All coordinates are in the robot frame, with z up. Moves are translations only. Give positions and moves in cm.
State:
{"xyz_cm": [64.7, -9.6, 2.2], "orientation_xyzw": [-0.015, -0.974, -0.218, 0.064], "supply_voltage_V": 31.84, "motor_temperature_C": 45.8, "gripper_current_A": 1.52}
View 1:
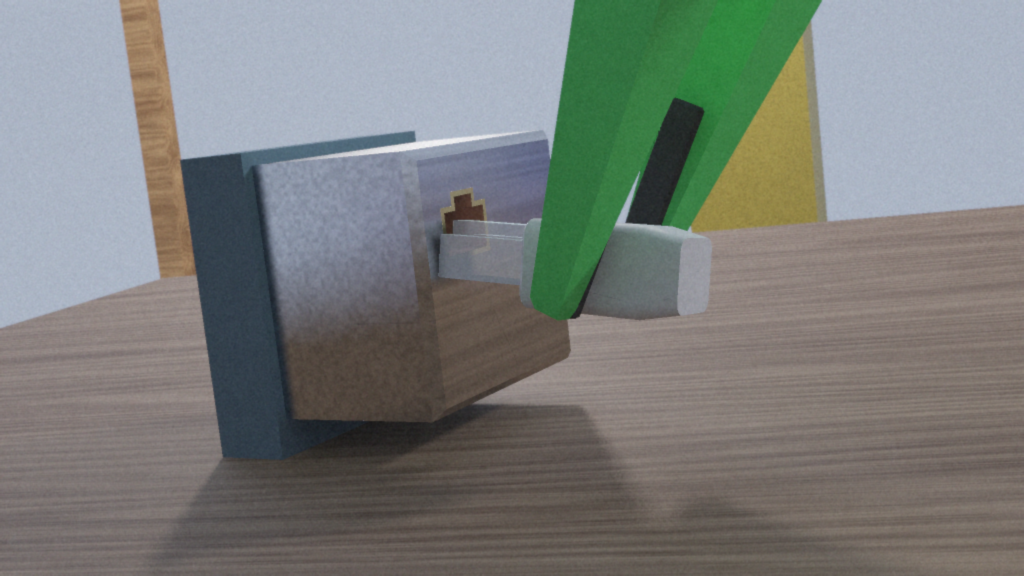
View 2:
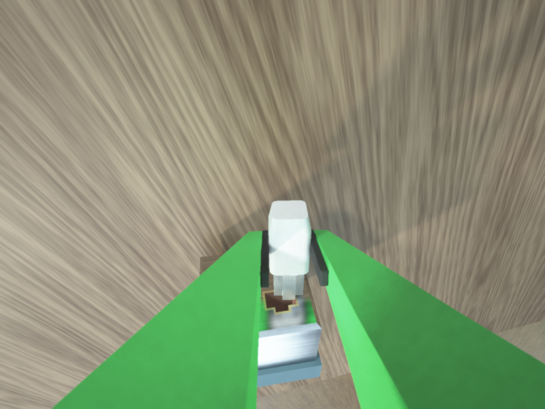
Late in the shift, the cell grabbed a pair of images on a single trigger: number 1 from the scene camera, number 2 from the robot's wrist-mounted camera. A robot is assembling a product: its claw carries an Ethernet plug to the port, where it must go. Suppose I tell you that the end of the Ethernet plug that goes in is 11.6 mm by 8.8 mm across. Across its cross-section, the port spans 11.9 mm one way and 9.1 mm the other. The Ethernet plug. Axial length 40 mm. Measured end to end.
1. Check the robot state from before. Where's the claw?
[64.7, -9.6, 2.2]
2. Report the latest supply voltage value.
31.84 V
